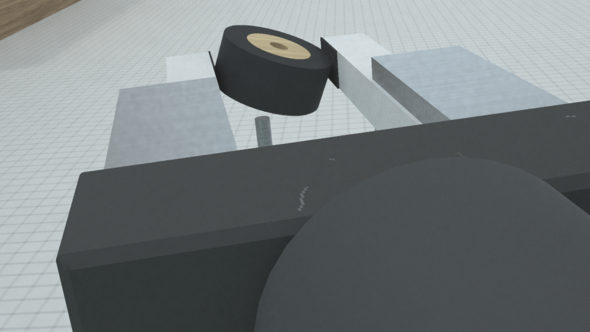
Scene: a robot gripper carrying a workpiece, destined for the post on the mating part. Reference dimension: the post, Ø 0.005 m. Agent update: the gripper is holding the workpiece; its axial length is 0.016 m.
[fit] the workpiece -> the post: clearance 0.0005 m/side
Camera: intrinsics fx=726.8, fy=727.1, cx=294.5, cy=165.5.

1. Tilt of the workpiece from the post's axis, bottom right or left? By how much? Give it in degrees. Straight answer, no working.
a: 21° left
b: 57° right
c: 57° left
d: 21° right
a

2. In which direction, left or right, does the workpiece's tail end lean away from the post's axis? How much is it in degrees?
Right, 21°

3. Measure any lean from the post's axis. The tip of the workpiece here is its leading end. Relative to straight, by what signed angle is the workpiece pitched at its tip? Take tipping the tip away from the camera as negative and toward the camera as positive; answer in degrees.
-5°

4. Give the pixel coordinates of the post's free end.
[262, 118]

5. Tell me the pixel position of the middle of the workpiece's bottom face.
[265, 92]

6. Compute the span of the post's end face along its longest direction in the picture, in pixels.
15 px

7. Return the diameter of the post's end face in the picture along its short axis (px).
5 px

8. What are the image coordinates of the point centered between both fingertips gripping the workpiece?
[267, 61]

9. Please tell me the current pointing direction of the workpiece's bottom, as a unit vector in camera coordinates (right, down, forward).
[-0.28, 0.87, 0.41]

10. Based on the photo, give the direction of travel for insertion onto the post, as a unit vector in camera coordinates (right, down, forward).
[0.09, 0.93, 0.37]

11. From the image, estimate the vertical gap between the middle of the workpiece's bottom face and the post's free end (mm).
8.7 mm

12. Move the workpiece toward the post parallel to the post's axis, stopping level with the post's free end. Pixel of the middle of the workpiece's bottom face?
[268, 117]

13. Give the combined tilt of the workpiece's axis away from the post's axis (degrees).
22°
